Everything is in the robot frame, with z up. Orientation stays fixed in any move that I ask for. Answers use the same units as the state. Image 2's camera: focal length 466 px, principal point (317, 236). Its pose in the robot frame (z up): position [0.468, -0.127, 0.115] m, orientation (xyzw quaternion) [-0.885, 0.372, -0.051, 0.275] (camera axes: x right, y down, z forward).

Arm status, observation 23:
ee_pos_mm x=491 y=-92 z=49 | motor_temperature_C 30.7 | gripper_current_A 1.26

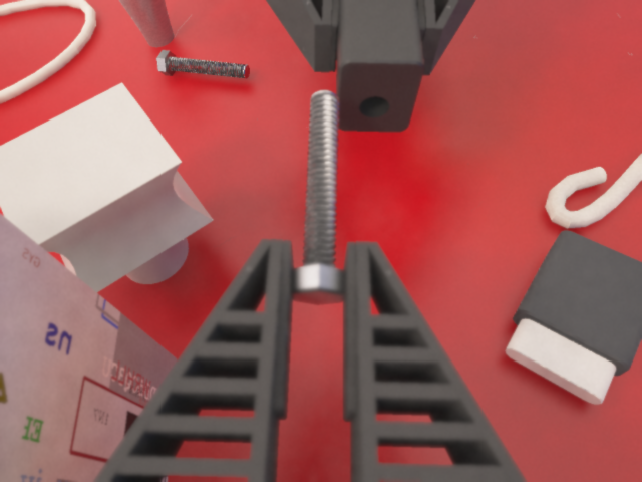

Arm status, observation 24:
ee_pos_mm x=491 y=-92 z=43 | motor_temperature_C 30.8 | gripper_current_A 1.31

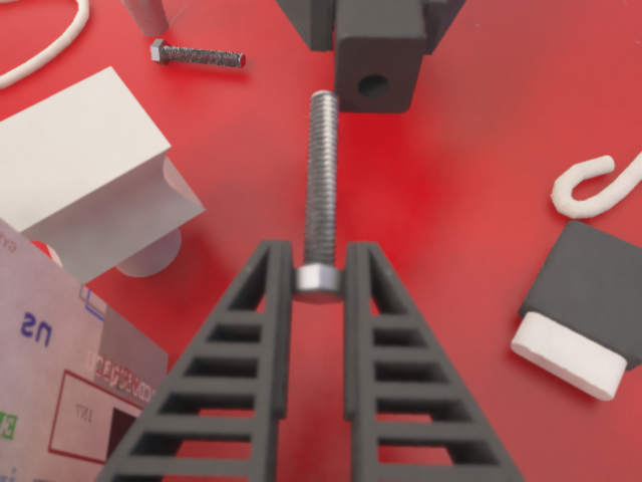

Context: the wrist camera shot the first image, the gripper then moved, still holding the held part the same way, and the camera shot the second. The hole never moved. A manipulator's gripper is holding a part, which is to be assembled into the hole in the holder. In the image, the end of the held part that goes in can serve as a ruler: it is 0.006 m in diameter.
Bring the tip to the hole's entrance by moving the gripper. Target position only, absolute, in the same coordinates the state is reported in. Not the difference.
x=500 y=-97 z=42
